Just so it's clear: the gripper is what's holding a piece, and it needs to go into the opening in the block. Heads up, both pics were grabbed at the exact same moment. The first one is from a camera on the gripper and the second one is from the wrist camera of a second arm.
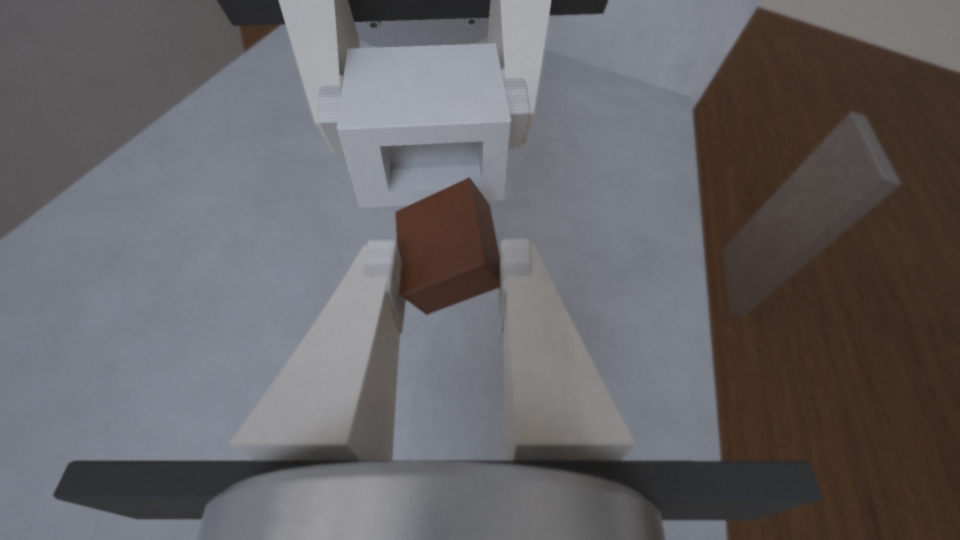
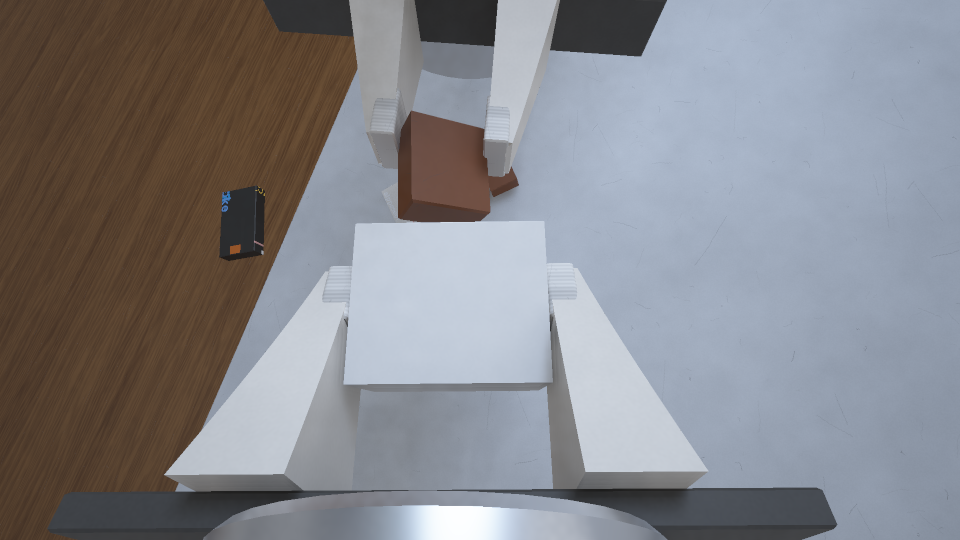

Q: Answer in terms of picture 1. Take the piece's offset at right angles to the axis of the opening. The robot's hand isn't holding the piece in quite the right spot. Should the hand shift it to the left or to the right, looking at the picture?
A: It should shift it to the left.
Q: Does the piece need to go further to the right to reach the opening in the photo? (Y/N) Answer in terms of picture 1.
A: N
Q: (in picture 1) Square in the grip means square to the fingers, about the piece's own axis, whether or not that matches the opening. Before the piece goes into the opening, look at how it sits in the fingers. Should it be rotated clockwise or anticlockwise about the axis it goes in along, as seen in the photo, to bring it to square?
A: It should be rotated clockwise.
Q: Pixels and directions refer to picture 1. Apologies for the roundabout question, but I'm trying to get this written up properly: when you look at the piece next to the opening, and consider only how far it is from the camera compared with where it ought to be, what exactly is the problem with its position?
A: It's too far from the camera
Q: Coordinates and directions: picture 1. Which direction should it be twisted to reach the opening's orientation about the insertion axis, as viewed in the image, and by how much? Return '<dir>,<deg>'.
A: clockwise,27
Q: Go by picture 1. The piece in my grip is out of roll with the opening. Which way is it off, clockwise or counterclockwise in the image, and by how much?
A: Counterclockwise, by 27°.
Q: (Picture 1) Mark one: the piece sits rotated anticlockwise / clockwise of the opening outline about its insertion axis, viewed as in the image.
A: anticlockwise
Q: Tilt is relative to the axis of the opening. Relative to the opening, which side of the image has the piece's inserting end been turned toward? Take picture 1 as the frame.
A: Left
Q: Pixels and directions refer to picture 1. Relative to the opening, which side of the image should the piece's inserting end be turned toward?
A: Right
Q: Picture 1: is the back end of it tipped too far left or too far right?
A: right
